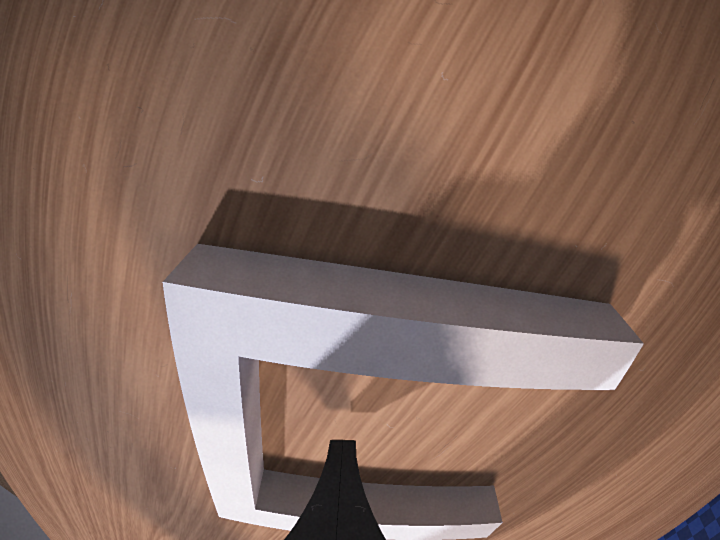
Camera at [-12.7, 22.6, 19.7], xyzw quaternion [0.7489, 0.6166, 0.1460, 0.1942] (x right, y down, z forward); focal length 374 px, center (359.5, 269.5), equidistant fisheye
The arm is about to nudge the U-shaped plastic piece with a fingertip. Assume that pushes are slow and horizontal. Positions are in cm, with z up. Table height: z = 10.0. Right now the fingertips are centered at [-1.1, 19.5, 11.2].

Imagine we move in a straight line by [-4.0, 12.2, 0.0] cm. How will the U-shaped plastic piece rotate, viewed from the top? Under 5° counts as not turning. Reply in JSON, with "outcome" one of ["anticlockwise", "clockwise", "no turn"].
{"outcome": "anticlockwise"}
